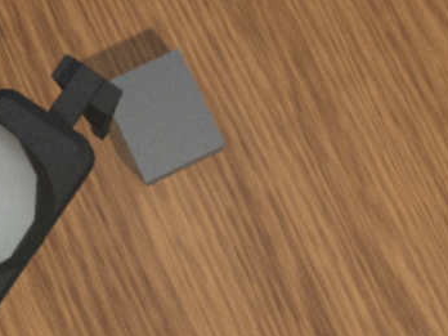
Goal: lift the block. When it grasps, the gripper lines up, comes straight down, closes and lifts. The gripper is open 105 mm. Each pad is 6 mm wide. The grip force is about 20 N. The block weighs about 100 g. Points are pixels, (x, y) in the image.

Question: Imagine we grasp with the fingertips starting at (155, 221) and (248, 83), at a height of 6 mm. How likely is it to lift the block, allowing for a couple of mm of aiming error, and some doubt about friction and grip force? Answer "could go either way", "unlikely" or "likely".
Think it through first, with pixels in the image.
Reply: Way in: clear.
The fingers overlap it by 26 mm from their tips.
They meet a corner or a slope.
That's too steep for friction to hold.
Answer: unlikely
